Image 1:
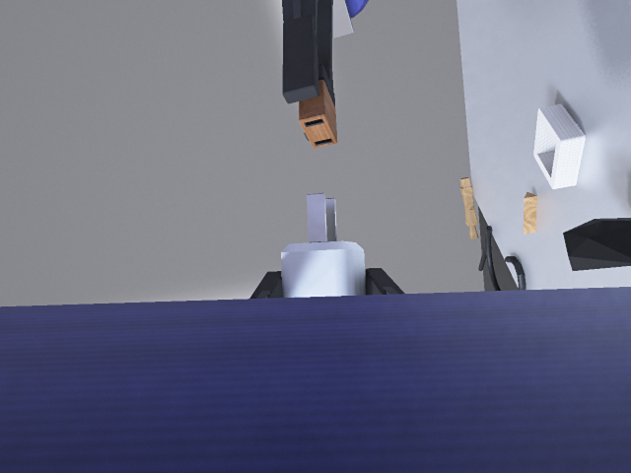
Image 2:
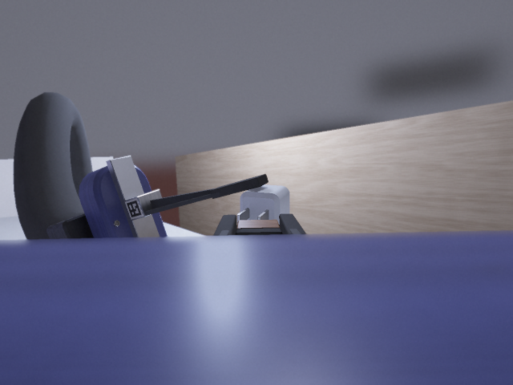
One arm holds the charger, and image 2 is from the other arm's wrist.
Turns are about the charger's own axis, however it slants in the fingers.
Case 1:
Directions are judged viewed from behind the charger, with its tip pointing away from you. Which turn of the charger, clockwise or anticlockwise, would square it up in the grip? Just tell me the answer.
clockwise
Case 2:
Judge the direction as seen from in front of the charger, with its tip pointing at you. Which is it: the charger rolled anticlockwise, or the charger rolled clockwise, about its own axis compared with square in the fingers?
clockwise
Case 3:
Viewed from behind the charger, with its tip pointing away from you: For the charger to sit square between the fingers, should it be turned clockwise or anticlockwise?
clockwise
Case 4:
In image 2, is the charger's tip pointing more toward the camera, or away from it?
toward
